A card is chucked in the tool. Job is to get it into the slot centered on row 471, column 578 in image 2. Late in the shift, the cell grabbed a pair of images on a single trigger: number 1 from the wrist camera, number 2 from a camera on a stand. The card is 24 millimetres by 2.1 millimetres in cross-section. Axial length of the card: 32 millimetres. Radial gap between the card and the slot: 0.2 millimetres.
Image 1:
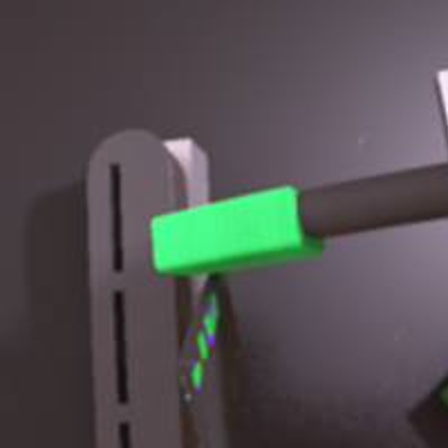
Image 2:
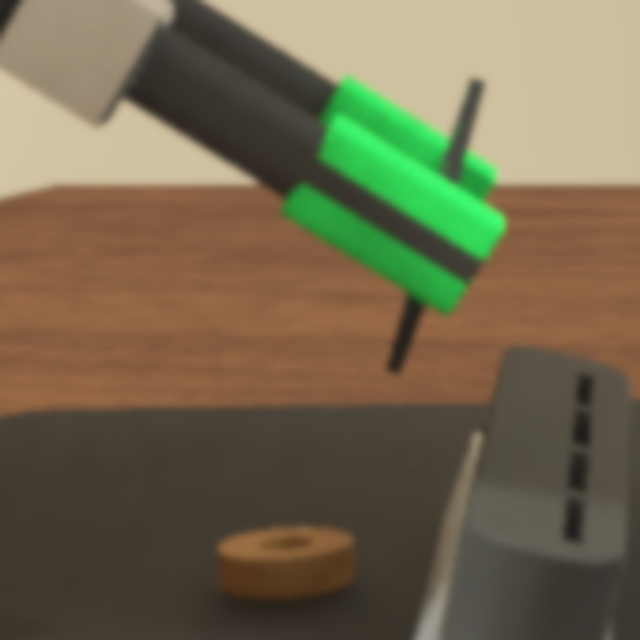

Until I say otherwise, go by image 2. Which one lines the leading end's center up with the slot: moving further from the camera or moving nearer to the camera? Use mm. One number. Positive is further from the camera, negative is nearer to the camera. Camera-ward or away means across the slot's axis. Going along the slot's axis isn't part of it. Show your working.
Image 2: leading end at [404, 341], slot at [578, 471]
Image 1: leading end at [230, 320], slot at [120, 347]
Let g be the gap along the axis, d the offset away from image 2's camera, and s the offset to the right in image 2
s ≈ -25.6 mm
In image 2 it looks 10.8 mm out along the axis: 0.98 g + 0.2 d + 0.01 s = 10.8
In image 1 it looks -4.8 mm across the axis (down is positive): 1.0 d + 0.02 s = -4.8
Solving: g = 12.2 mm, d = -4.3 mm
=> +4.3

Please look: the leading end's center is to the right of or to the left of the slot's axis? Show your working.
Leading end at [404, 341], slot at [578, 471]
Gap along the axis ≈ 12.1 mm
Pushed straight in, it lands at [383, 432]
Its miss has a component of 199.3 px to the left
Scale that way ≈ 7.77 px/mm
Offset = 199.3 / 7.77 = 25.6 mm
=> Left

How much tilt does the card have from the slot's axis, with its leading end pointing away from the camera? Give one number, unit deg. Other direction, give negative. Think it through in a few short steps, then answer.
If it were straight, the card would be seen about 80° from end-on
It's seen about 112° from end-on
Its rear end leans 112 - 80 = 32° further from the camera, so its leading end points nearer to the camera
=> -32

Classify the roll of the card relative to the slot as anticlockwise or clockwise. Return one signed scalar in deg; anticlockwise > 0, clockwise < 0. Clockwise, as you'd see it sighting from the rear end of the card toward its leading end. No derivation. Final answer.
+3

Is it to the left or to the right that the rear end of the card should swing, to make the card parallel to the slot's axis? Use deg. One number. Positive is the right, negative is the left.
-1

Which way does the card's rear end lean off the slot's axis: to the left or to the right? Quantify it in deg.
Right, 1°
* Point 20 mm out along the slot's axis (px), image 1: [85, 347]
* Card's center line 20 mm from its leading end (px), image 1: [214, 382]
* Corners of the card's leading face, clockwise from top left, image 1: [211, 262], [223, 261], [246, 372], [235, 373]
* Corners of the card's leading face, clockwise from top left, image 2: [408, 305], [425, 309], [400, 376], [384, 371]
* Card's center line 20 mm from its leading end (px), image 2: [442, 201]
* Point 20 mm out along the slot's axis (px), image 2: [616, 321]
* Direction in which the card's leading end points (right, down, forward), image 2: [-0.27, 0.94, -0.23]
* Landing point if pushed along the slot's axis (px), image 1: [239, 322]

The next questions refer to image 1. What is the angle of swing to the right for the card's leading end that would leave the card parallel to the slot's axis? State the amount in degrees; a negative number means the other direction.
0

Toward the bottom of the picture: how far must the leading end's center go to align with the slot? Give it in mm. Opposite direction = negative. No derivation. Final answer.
+5.1
